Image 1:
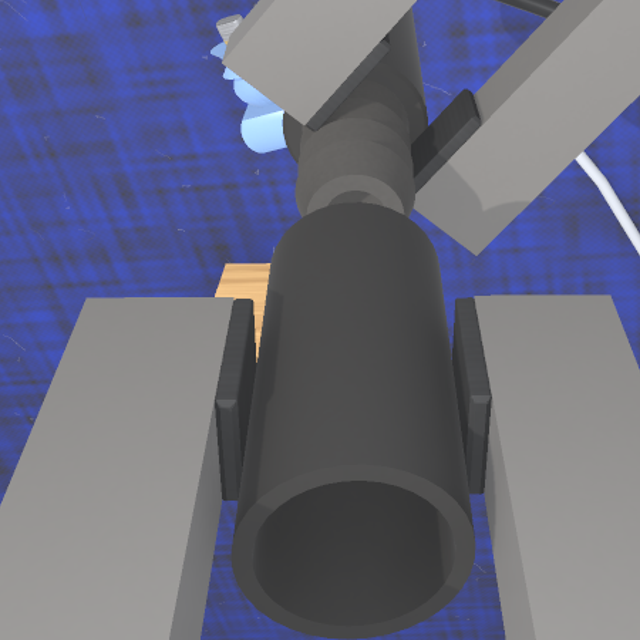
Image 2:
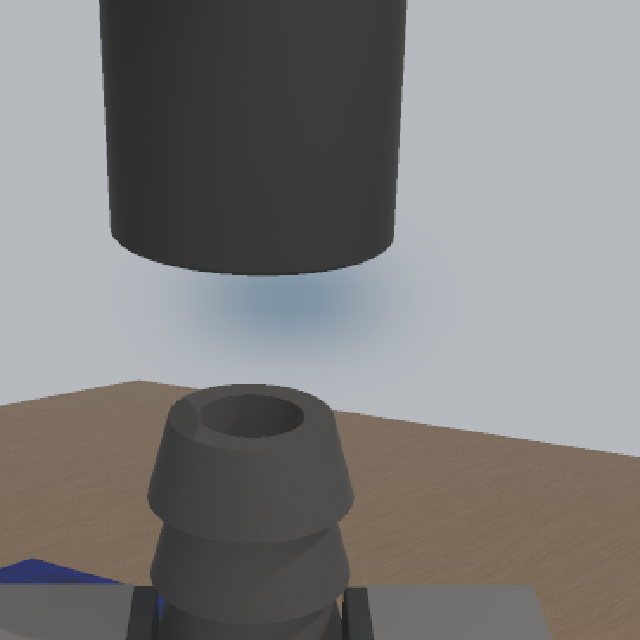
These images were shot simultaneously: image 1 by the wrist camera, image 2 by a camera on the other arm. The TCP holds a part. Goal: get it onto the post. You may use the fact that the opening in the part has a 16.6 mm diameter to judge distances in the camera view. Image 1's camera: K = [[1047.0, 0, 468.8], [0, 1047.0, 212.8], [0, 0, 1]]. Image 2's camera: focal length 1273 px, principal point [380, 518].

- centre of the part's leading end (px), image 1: [355, 275]
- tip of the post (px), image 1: [355, 218]
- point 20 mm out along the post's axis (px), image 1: [355, 305]
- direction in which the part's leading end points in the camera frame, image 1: [-0.09, -0.48, 0.87]
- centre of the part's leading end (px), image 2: [253, 233]
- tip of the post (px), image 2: [251, 415]
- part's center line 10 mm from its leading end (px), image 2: [254, 86]
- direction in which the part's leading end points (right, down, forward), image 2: [-0.05, 0.88, 0.47]
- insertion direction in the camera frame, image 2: [-0.05, 0.88, 0.47]
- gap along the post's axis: 14.1 mm
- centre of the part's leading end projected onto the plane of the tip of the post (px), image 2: [253, 416]
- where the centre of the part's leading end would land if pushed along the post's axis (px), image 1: [355, 216]
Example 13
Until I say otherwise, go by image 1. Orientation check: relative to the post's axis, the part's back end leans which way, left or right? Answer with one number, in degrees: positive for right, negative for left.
0
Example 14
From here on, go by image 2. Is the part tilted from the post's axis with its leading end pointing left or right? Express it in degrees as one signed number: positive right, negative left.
0
